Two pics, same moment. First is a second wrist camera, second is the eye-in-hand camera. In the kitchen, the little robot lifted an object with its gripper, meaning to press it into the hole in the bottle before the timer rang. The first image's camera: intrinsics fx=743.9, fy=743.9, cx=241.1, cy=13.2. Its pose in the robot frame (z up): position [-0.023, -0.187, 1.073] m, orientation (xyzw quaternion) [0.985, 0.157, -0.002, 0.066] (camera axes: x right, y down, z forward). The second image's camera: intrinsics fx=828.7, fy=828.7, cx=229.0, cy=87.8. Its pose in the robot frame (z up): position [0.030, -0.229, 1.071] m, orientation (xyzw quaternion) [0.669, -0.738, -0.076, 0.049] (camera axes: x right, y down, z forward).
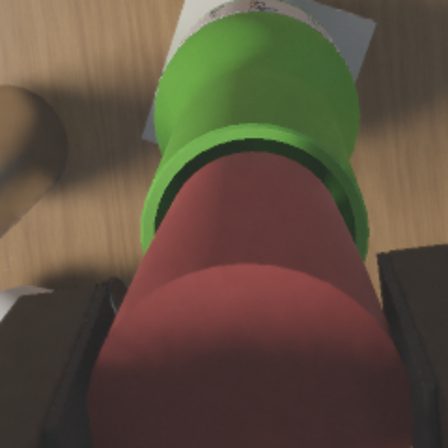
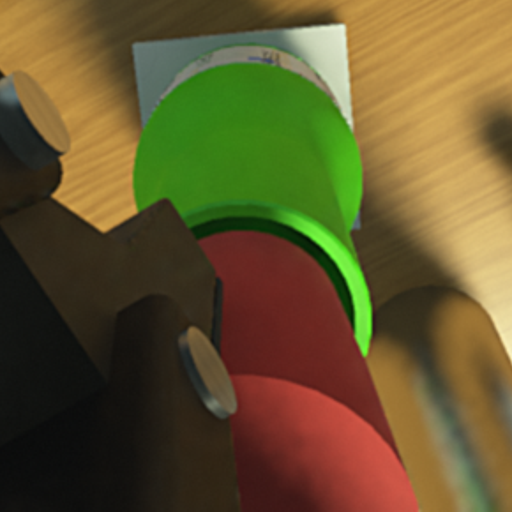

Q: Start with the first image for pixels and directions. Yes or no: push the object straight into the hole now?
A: Yes. It's lined up and straight, so push it straight in.
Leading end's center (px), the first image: (254, 236)
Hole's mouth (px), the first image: (254, 235)
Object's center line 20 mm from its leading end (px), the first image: (251, 324)
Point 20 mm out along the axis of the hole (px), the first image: (252, 323)
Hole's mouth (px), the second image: (242, 323)
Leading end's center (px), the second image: (242, 324)
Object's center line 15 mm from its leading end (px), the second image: (241, 398)
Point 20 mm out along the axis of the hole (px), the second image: (239, 428)
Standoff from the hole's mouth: 0.2 mm
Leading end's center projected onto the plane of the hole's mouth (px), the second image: (243, 323)
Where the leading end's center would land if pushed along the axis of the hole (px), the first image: (254, 236)
